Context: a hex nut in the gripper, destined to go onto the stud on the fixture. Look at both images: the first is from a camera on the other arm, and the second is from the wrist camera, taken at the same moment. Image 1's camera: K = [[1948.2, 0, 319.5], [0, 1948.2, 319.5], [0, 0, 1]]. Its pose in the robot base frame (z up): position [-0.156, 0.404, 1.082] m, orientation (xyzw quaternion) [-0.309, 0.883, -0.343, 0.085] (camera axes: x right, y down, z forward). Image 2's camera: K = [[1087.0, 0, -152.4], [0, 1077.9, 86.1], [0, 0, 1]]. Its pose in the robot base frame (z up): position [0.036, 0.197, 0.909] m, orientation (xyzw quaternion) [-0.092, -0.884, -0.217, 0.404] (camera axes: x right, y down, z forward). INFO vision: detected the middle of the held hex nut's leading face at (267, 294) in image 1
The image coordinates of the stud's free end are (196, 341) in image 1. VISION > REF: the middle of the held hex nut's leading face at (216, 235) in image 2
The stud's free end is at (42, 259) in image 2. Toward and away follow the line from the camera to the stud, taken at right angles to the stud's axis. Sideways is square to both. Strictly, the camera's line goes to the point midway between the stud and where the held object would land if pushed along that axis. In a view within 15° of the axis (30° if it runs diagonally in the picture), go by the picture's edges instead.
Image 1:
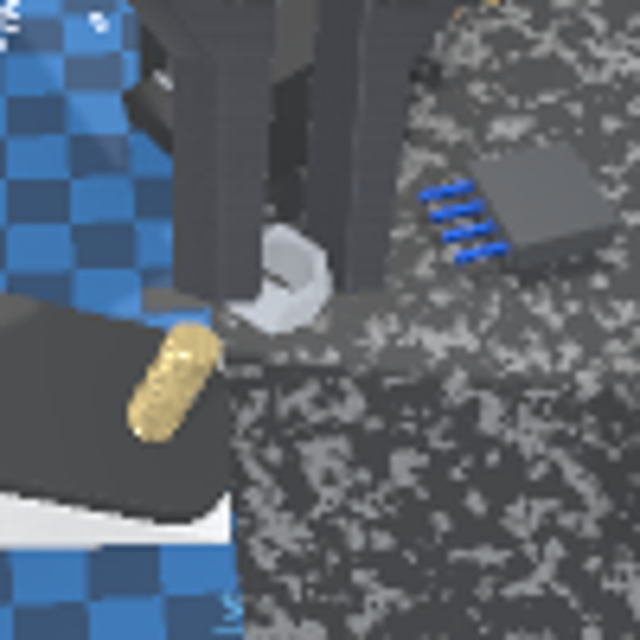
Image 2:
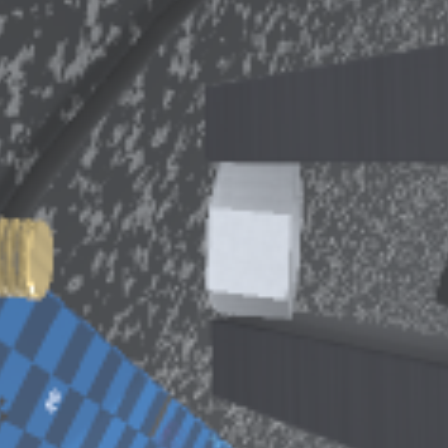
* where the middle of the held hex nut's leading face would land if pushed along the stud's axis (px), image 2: (55, 225)
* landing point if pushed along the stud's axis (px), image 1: (225, 361)

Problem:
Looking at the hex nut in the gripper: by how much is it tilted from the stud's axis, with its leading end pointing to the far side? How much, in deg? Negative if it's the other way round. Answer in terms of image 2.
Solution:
-2.0

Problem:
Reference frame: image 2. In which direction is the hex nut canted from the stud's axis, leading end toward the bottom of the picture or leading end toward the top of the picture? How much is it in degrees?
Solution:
up, 2.5°

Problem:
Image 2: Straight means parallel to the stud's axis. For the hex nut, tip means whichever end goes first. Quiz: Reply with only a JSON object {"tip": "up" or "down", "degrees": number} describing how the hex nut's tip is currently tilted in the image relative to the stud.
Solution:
{"tip": "up", "degrees": 2.5}
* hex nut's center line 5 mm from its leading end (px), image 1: (280, 272)
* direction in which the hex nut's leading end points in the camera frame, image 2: [-0.89, -0.05, 0.45]

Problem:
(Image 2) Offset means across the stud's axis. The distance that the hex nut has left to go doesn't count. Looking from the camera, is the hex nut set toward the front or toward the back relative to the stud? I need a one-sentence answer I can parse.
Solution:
It is set toward the back.

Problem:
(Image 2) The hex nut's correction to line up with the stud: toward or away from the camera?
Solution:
Toward
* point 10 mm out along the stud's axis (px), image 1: (222, 298)
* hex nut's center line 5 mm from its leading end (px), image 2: (274, 241)
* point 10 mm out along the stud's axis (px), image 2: (146, 267)
